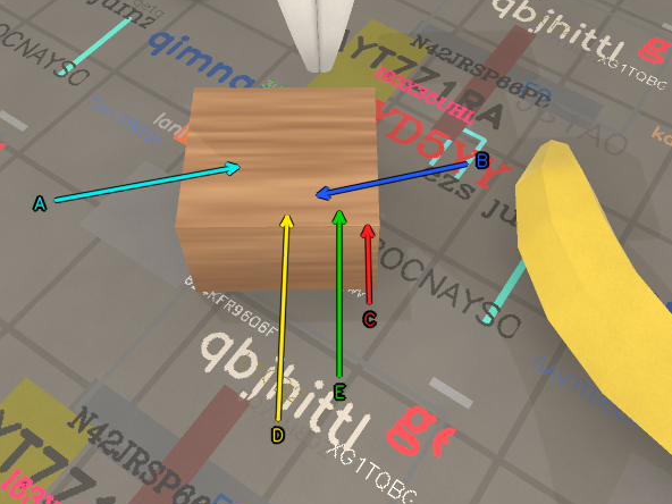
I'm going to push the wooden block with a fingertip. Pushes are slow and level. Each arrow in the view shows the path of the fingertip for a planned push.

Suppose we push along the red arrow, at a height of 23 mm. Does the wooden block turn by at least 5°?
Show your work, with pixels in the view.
The push goes from [369, 303] to [367, 226].
In the view, it goes mostly up.
The center of mass is at [285, 189]. Projected to the push's height, it's at [285, 182].
The push's line passes right of the center of mass.
Pushing up, right of the center of mass, turns it counterclockwise.
Answer: Yes
